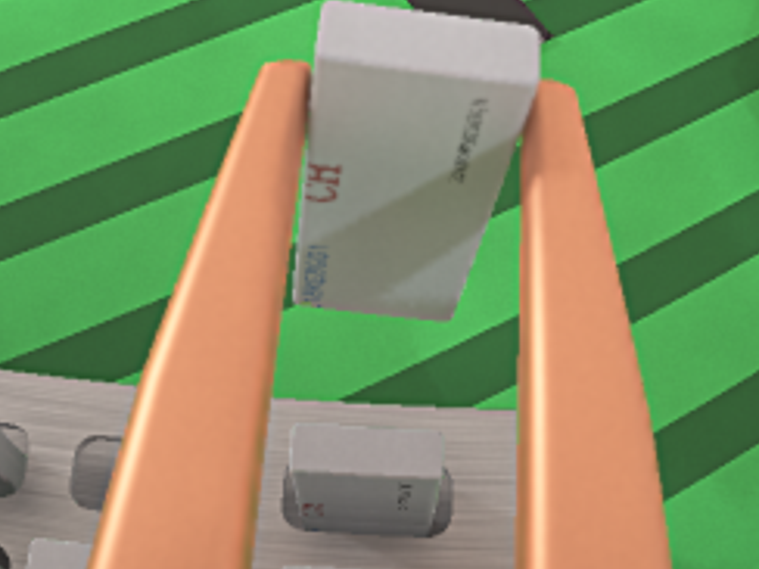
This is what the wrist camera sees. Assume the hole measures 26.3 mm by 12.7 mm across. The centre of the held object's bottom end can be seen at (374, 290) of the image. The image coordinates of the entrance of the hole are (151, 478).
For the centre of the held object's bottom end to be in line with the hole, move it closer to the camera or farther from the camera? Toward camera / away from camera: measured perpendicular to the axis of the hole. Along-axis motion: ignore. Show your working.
Leading end at (374, 290), hole at (151, 478)
Gap along the axis ≈ 40.5 mm
Pushed straight in, it lands at (373, 393)
Its miss has a component of 28.6 px farther from the camera
Scale that way ≈ 5.92 px/mm
Offset = 28.6 / 5.92 = 4.8 mm
Answer: Closer

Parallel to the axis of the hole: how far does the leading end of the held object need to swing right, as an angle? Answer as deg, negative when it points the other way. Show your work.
Leading end at (374, 290)
50 mm back along its center line: (427, 55)
If it were straight, that would be at (378, 65)
The difference has a component of 49.7 px right
At about 10.46 px/mm, that's 49.7 / 10.46 = 4.8 mm
Its back end leans asin(4.8 / 50) = 6° that way, so its leading end points left
Answer: 6

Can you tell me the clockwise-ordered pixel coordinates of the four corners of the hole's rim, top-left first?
(77, 432), (238, 449), (230, 525), (66, 506)

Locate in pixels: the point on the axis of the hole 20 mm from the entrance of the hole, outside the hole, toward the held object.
(128, 441)

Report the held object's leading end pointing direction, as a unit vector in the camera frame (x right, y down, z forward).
[-0.16, 0.65, 0.75]
